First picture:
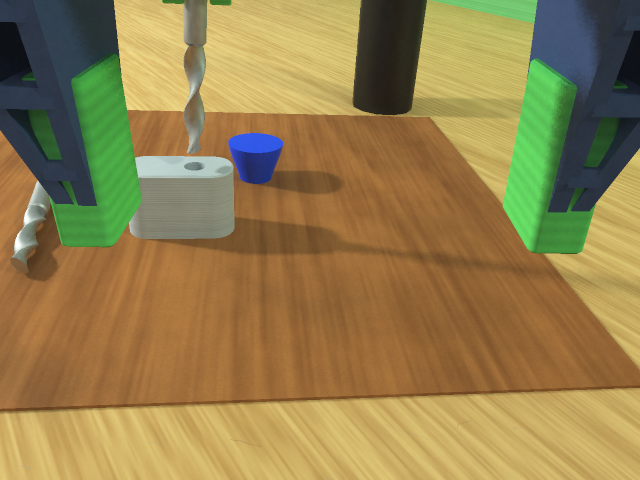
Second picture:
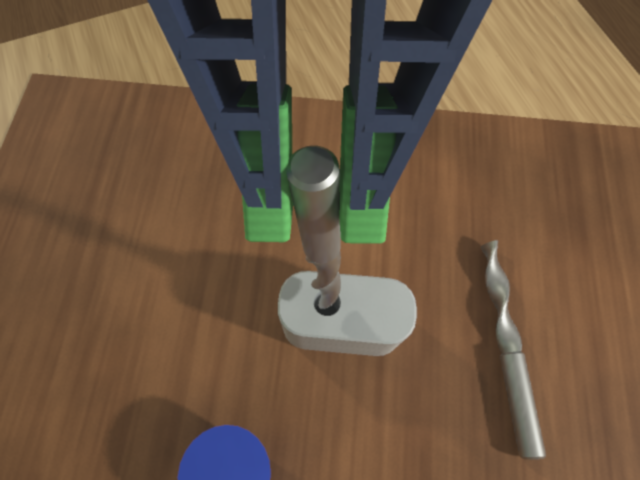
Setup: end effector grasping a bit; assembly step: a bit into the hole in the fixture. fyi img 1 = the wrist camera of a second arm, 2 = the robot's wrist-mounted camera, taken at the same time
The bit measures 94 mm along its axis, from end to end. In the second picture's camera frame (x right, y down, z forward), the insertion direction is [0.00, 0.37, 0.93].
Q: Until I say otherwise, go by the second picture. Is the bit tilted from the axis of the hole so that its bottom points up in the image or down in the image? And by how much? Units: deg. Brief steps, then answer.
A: Bottom at (327, 297)
50 mm back along its center line: (322, 249)
If it were straight, that would be at (333, 251)
The difference has a component of 2.9 px up in the image
At about 3.4 px/mm, that's 2.9 / 3.4 = 0.9 mm
Its back end leans asin(0.9 / 50) = 1° that way, so its bottom points down in the image
Answer: 1° down

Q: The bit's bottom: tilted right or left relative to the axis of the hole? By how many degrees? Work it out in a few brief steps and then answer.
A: Bottom at (327, 297)
50 mm back along its center line: (322, 249)
If it were straight, that would be at (333, 251)
The difference has a component of 11.1 px left
At about 3.62 px/mm, that's 11.1 / 3.62 = 3.1 mm
Its back end leans asin(3.1 / 50) = 4° that way, so its bottom points right
Answer: 4° right
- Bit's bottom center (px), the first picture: (193, 150)
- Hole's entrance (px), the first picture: (194, 166)
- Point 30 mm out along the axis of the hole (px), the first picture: (191, 108)
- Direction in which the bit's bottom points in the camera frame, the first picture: [-0.12, 0.85, 0.51]
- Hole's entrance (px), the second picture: (327, 302)
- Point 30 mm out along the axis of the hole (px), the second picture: (329, 281)
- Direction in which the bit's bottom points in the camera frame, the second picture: [0.06, 0.39, 0.92]
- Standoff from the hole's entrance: 8.4 mm
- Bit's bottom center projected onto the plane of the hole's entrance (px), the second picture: (327, 302)
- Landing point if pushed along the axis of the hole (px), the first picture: (194, 166)

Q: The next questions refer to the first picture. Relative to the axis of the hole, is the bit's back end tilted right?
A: Yes

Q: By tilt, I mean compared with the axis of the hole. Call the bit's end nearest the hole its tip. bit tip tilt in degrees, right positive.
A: -4
